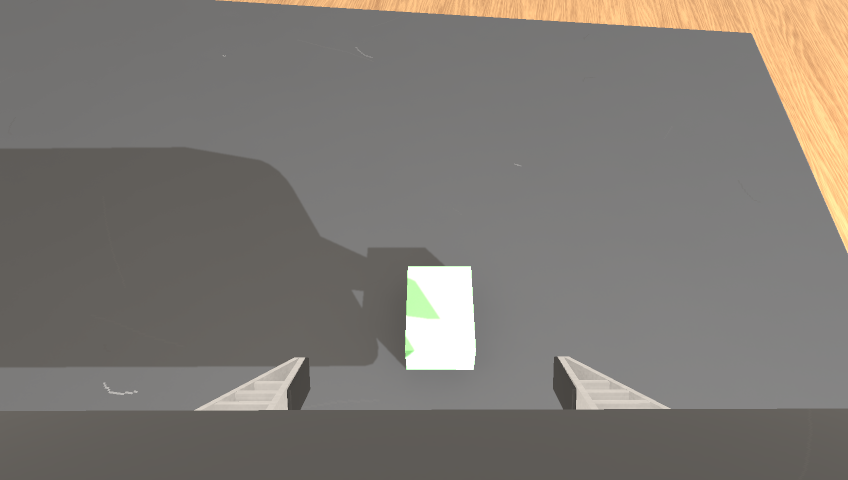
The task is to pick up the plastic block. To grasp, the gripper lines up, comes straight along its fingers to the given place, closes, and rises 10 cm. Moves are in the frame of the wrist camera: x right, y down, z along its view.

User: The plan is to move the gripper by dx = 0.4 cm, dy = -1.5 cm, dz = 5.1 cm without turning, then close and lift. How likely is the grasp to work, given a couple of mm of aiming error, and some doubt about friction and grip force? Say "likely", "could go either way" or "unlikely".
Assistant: could go either way

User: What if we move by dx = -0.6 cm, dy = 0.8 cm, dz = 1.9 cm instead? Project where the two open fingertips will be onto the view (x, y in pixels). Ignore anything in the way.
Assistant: (301, 384) and (517, 384)

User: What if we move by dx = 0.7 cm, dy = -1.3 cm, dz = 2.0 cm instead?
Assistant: (345, 313) and (560, 312)
